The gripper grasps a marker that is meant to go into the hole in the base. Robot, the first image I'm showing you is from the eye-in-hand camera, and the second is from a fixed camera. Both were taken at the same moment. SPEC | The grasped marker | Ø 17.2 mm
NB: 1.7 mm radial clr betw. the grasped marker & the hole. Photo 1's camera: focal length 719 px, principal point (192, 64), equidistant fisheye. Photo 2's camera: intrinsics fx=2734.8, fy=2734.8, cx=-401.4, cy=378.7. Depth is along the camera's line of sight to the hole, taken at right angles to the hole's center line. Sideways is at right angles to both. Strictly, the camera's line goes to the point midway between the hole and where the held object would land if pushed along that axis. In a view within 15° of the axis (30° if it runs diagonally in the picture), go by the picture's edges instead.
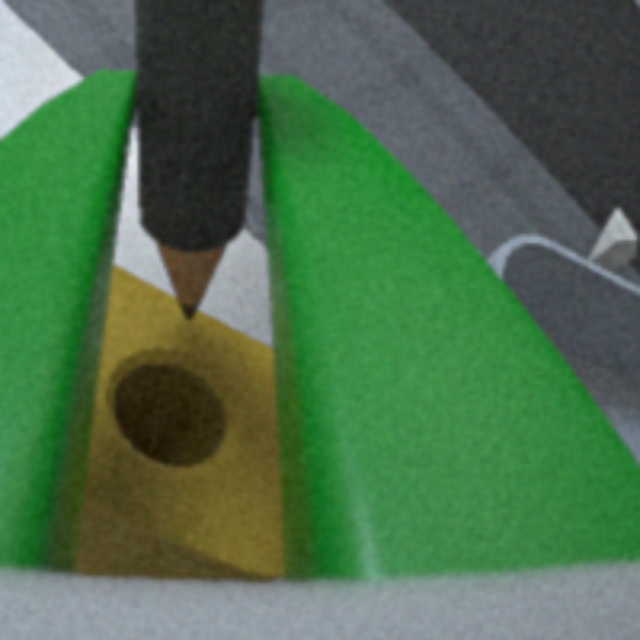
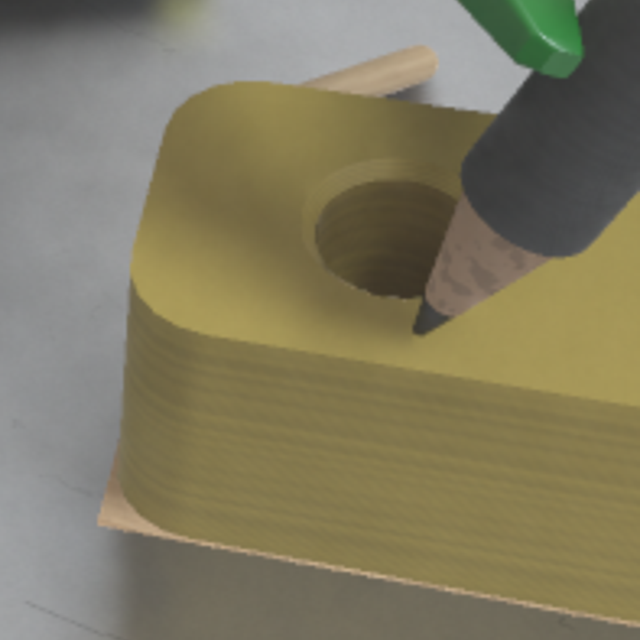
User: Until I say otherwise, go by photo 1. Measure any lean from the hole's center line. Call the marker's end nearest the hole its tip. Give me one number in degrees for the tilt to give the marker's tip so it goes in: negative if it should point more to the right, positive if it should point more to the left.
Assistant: +20°
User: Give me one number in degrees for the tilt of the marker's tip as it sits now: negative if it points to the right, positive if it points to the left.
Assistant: -20°
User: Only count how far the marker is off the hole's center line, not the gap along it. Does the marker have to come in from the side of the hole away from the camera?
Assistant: Yes
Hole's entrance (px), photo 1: (175, 408)
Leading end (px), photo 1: (188, 317)
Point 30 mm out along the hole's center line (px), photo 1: (256, 310)
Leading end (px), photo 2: (418, 331)
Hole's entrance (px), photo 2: (400, 227)
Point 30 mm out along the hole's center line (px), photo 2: (429, 52)
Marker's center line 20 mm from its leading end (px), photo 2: (504, 228)
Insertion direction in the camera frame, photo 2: [0.11, 0.64, 0.76]
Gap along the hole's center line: 1.8 mm
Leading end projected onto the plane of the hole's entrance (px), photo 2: (416, 341)
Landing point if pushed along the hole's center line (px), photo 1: (185, 322)
